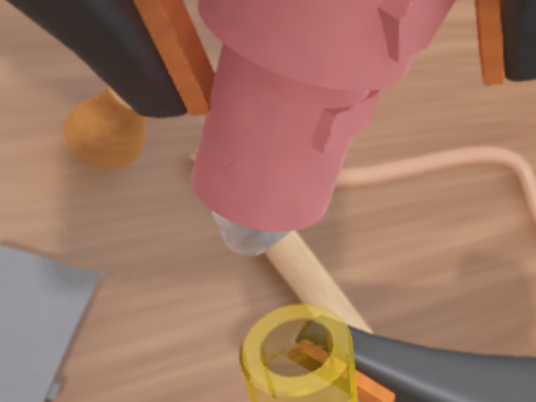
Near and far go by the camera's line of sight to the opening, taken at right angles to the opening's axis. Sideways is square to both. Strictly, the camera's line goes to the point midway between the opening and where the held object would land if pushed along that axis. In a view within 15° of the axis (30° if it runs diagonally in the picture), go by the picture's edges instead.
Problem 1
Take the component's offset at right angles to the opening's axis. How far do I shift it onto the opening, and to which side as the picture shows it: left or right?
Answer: 3 mm to the right
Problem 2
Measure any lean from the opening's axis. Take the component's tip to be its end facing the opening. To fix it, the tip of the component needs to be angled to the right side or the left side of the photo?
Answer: It needs to be angled to the right side.
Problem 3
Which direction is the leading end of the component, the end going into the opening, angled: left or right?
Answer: left
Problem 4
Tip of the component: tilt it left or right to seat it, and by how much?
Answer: Right by 20°
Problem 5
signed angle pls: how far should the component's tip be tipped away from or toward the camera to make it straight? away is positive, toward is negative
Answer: +4°
